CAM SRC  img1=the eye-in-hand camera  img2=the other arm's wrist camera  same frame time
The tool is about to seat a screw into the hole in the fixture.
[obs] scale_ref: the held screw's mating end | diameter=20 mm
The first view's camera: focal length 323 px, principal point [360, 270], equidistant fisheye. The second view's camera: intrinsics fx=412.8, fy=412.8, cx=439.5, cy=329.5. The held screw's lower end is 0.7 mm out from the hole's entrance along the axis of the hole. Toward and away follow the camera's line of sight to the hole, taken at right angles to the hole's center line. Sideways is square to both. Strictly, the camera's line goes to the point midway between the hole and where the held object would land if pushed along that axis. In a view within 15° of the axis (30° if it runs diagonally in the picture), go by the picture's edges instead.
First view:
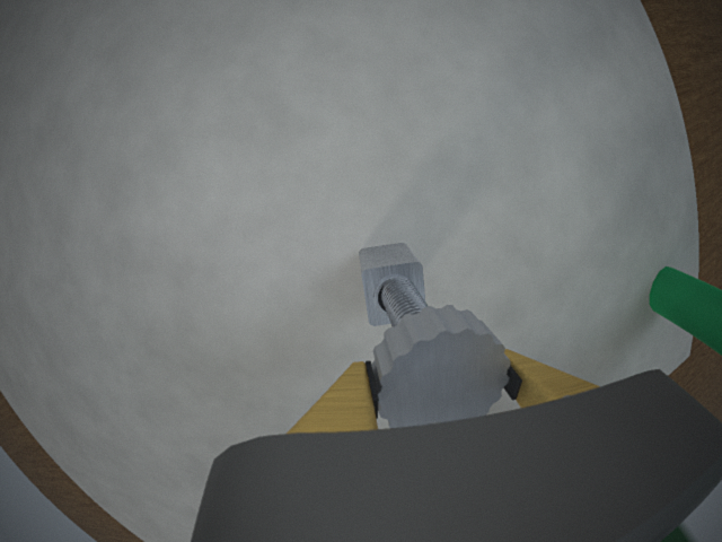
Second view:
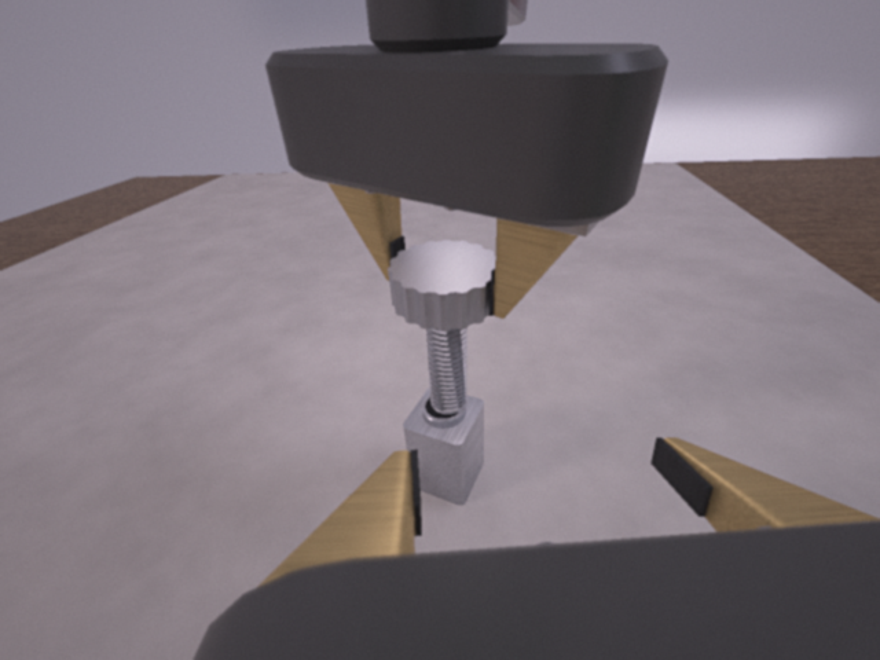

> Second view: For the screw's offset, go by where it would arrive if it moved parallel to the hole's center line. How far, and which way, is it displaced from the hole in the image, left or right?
2.9 mm right
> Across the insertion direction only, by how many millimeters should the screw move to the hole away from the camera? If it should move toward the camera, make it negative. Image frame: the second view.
-1.6 mm
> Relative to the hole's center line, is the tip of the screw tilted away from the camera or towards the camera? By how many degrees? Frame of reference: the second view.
4° away
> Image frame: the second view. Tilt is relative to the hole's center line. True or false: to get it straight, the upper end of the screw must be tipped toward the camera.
False
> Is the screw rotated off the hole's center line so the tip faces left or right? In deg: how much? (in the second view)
1° left
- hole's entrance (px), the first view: [395, 297]
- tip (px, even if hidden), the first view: [398, 292]
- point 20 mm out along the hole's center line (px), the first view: [401, 312]
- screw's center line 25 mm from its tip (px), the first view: [408, 313]
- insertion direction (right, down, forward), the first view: [-0.04, -0.30, 0.95]
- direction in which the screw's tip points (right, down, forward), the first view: [-0.09, -0.33, 0.94]
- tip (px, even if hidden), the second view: [448, 401]
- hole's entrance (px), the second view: [443, 405]
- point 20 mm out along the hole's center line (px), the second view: [441, 376]
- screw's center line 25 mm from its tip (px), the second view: [447, 367]
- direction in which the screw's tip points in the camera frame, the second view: [0.03, 0.80, 0.60]
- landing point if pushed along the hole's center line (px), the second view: [448, 402]
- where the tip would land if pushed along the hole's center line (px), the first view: [398, 292]
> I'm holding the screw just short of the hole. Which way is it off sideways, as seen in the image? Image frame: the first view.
Right.
